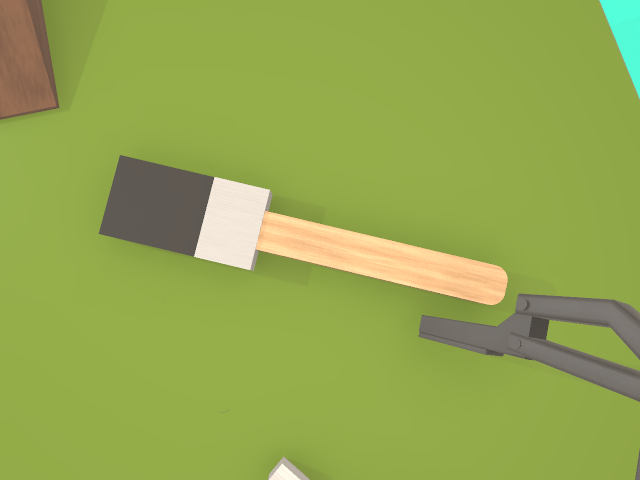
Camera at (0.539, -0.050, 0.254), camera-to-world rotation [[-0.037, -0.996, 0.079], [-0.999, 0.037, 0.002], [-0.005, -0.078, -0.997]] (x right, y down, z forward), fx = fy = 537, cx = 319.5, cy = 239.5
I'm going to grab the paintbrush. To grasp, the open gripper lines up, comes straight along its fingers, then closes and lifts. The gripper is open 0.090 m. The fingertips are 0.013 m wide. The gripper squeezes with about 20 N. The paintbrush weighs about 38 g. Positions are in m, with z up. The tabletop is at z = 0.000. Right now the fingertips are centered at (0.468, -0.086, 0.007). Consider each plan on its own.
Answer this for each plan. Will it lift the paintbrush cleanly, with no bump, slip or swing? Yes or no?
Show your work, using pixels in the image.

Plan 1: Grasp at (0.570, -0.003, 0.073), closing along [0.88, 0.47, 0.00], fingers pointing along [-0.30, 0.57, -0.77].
Open fingertips: (117, 83) and (246, 308)
Their height above the table: 0.073 m
Way in: clear.
Between the pads: nothing. They close 0.074 m short of it.
Answer: No

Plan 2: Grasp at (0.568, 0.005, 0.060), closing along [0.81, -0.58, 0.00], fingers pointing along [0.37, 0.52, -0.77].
Open fingertips: (99, 311) and (239, 106)
Their height above the table: 0.060 m
Way in: clear.
Between the pads: nothing. They close 0.057 m short of it.
Answer: No
